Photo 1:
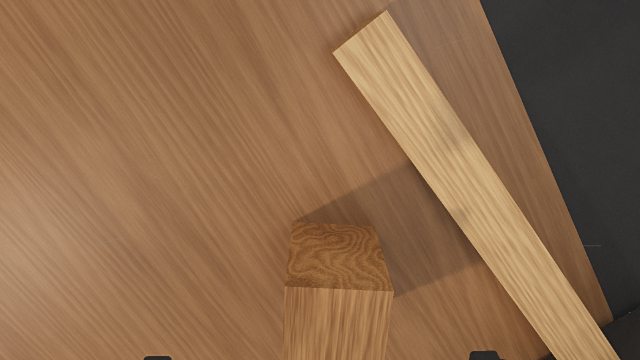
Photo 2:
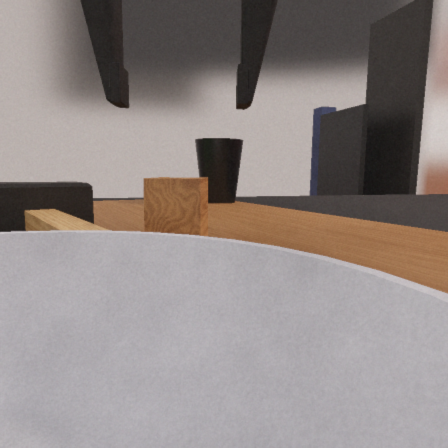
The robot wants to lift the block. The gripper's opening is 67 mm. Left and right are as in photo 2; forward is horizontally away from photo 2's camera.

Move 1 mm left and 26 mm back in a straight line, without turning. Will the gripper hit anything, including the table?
No
